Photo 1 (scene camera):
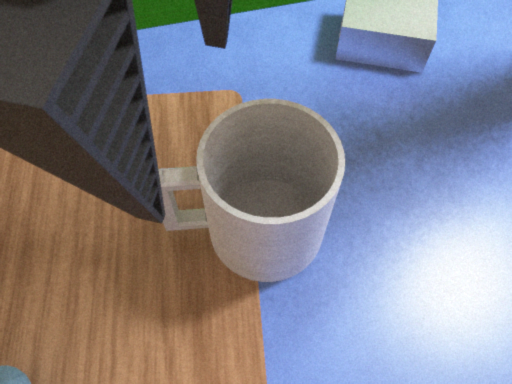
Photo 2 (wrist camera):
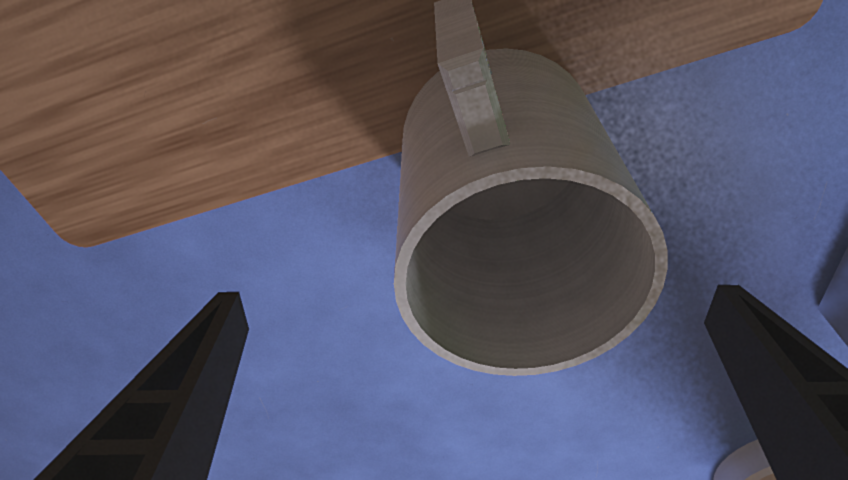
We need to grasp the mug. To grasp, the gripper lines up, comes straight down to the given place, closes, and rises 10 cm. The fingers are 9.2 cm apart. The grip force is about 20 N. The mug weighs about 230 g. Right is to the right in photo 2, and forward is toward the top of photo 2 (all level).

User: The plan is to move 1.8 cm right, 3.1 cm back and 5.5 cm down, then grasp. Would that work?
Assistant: Yes.

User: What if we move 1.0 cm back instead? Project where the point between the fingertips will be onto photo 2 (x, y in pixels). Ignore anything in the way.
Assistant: (474, 341)

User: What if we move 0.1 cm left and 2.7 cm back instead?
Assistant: (467, 396)

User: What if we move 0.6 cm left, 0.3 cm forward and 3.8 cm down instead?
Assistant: (439, 194)

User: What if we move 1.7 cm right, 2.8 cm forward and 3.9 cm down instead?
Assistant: (544, 96)
